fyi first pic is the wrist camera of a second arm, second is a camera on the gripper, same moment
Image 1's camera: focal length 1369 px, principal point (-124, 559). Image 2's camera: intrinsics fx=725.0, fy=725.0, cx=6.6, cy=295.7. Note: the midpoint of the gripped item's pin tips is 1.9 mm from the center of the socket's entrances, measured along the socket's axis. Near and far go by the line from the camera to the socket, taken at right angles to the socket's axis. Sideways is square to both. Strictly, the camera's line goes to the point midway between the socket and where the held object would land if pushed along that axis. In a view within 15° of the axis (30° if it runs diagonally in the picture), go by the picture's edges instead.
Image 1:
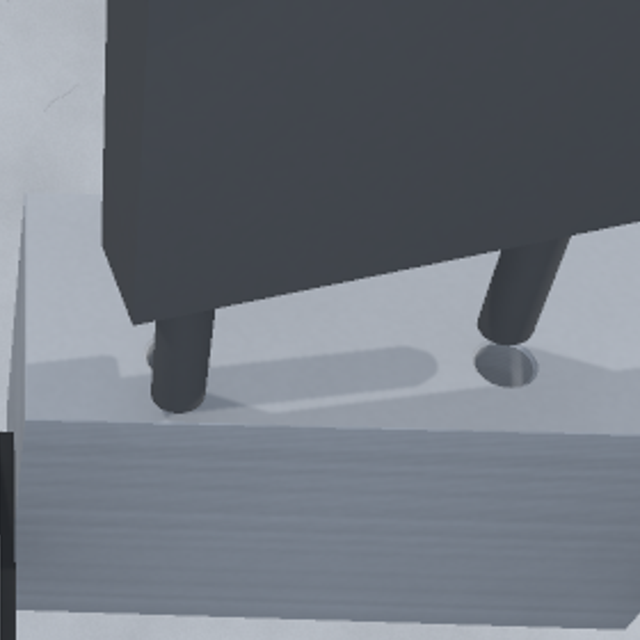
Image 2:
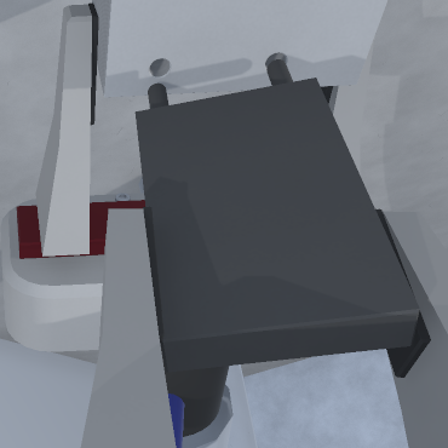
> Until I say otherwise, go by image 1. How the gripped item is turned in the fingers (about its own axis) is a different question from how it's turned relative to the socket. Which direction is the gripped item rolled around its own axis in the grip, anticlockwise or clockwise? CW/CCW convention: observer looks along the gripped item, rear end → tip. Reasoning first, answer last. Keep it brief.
Across its tip, its midline runs from (152, 403) to (528, 325)
Square in the fingers, that would run from (145, 371) to (542, 357)
So it's rolled about 13° anticlockwise
Answer: Anticlockwise
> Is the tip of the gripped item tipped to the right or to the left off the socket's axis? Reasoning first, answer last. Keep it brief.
Tip at (340, 364)
30 mm back along its center line: (413, 50)
If it were straight, that would be at (460, 60)
The difference has a component of 47.5 px to the left
At about 16.04 px/mm, that's 47.5 / 16.04 = 3.0 mm
Its rear end leans asin(3.0 / 30) = 6° that way, so its tip points to the right
Answer: Right
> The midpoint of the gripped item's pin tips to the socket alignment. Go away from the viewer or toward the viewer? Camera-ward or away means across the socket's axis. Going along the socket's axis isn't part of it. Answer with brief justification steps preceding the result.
Image 1: tip at (340, 364), socket at (339, 359)
Image 2: tip at (215, 78), socket at (217, 65)
Let g be the gap along the axis, d the offset away from image 1's camera, and s the offset to the right in image 1
s ≈ 0.3 mm
In image 1 it looks -0.4 mm out along the axis: 0.68 g + 0.73 d = -0.4
In image 2 it looks 2.5 mm out along the axis: 0.58 g - 0.51 d + 0.64 s = 2.5
Solving: g = 1.9 mm, d = -2.3 mm
Answer: Away
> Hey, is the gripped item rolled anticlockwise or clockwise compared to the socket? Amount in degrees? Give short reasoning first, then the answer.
Across its tip, its midline runs from (152, 403) to (528, 325)
Matched to the socket, that would run from (145, 371) to (542, 357)
So it's rolled about 13° anticlockwise
Answer: 13° anticlockwise
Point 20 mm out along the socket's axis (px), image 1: (409, 178)
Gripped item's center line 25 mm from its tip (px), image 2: (231, 139)
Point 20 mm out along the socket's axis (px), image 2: (238, 114)
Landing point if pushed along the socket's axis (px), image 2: (213, 74)
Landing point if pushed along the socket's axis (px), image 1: (334, 379)
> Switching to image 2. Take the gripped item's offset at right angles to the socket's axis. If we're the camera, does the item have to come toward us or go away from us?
toward us
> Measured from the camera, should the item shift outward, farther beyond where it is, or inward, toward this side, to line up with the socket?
Inward
